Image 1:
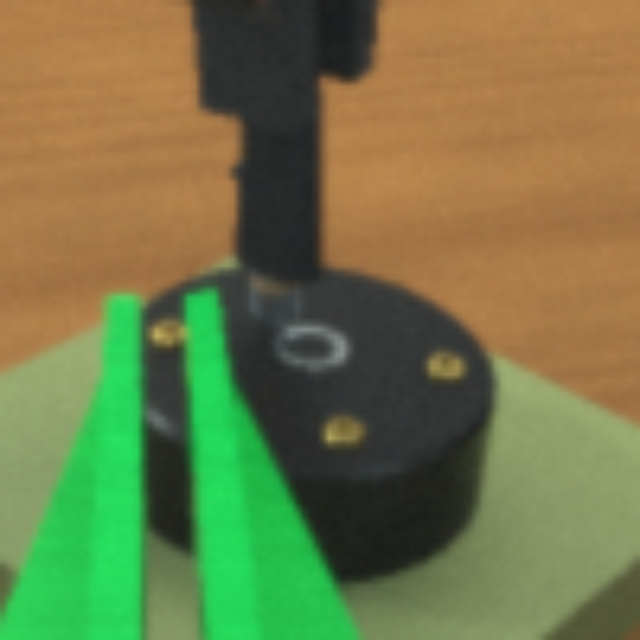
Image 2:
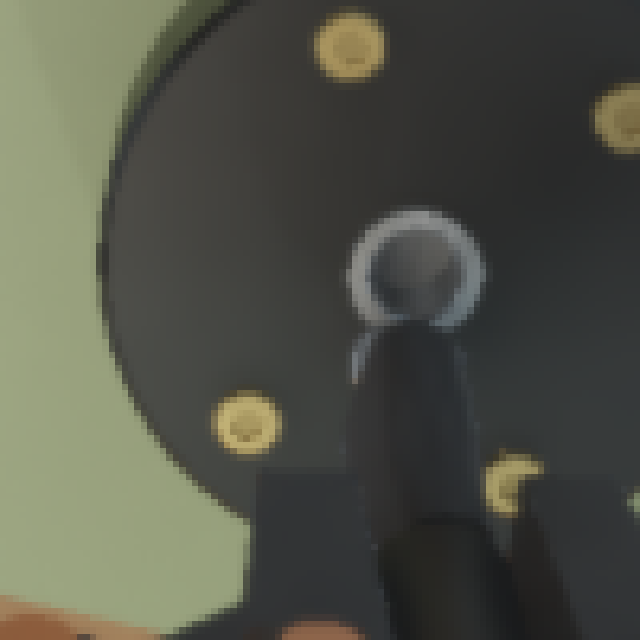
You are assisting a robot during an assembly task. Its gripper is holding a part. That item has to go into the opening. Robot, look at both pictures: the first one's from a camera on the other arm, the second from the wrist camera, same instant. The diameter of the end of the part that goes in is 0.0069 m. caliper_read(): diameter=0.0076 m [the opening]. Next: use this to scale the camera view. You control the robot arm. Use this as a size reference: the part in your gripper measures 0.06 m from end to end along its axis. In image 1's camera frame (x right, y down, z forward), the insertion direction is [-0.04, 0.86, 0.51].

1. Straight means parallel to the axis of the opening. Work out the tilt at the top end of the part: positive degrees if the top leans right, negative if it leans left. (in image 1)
-4°
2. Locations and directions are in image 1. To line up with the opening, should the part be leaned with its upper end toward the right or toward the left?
Its upper end should be leaned toward the right.
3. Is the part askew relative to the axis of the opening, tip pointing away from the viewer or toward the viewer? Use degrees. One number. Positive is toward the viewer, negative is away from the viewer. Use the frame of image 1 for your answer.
+1
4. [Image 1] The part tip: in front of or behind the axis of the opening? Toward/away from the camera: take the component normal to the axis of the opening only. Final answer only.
behind
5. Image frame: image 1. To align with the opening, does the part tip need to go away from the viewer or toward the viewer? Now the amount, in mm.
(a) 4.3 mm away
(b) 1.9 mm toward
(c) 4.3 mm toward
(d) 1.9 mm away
c
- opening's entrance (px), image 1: (310, 346)
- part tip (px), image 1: (277, 314)
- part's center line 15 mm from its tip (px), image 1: (278, 225)
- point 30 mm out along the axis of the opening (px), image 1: (329, 164)
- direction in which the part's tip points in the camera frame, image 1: [0.02, 0.88, 0.48]
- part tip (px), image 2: (393, 360)
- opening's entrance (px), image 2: (416, 276)
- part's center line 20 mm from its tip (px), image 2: (413, 471)
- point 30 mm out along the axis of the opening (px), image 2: (453, 411)
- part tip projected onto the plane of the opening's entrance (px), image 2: (391, 351)
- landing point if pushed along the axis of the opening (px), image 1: (276, 326)
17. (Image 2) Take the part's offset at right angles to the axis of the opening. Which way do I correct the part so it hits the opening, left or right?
right
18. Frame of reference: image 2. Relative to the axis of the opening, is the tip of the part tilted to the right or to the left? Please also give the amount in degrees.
1 degree right
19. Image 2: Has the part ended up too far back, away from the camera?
Yes
